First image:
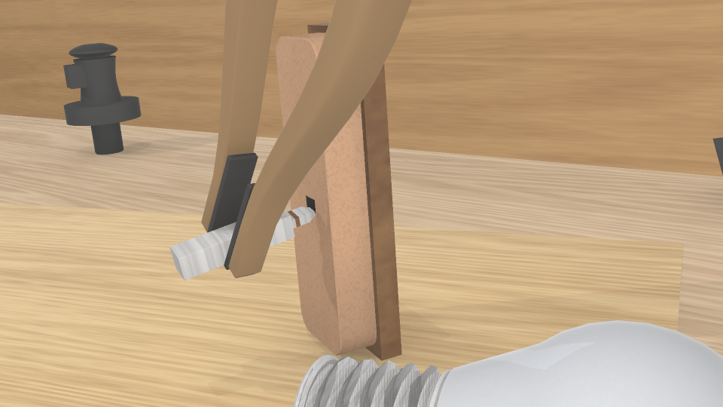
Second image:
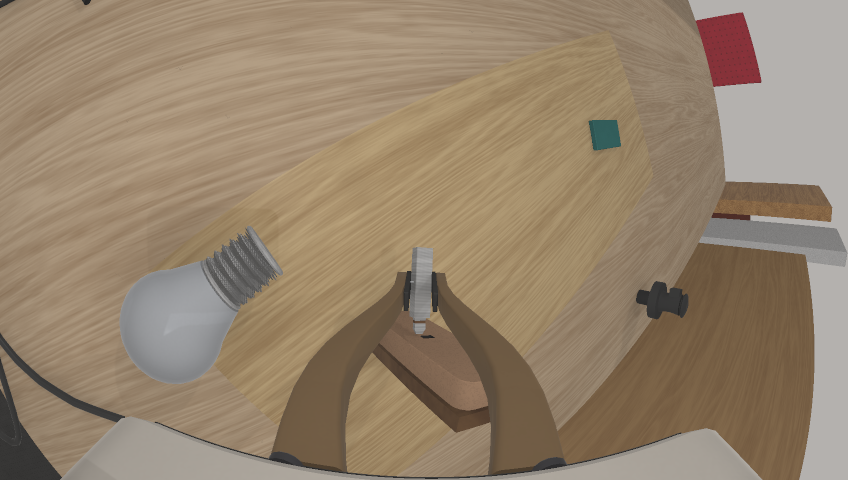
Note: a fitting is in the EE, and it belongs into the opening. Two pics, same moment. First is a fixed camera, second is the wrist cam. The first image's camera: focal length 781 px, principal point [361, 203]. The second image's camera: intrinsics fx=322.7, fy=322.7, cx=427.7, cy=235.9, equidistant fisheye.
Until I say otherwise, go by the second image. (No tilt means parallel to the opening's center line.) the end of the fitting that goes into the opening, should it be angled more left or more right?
left
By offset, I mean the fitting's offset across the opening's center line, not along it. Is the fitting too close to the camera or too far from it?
Too close
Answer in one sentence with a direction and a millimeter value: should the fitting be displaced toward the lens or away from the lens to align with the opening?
It should be displaced 1.6 mm away from the lens.
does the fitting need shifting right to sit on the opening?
yes
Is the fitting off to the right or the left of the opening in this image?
The left
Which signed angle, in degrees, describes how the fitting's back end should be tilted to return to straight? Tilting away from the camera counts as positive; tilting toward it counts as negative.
-8.0°
